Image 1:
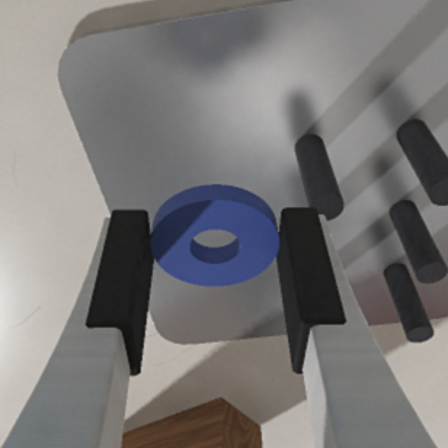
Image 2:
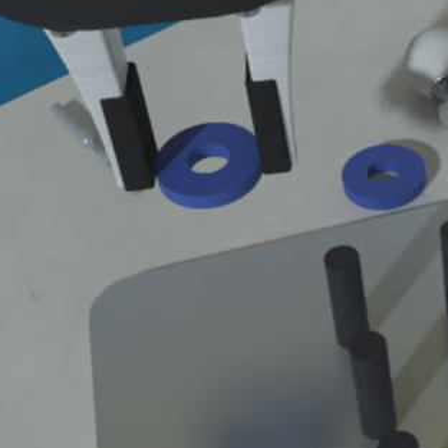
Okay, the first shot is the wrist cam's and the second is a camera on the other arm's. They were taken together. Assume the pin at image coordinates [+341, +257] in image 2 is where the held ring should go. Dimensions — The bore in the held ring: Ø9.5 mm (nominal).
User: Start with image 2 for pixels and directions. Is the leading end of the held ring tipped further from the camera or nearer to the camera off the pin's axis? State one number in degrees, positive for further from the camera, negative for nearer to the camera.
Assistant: 4
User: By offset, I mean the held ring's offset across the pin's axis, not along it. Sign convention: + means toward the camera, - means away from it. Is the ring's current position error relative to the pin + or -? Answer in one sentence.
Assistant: The error is -.
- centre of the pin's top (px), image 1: [326, 207]
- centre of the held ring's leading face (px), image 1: [214, 230]
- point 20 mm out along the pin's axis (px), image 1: [343, 267]
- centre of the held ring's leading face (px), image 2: [211, 171]
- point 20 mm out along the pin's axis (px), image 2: [331, 193]
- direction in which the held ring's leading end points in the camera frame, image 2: [0.01, 0.75, 0.66]
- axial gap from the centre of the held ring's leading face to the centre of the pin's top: 21 mm
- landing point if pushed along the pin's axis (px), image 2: [226, 238]
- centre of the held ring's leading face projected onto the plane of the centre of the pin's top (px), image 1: [213, 168]
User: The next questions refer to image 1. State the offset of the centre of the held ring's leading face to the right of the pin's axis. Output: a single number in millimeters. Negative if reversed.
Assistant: -24
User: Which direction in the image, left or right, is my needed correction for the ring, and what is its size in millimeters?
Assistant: Right, 24 mm
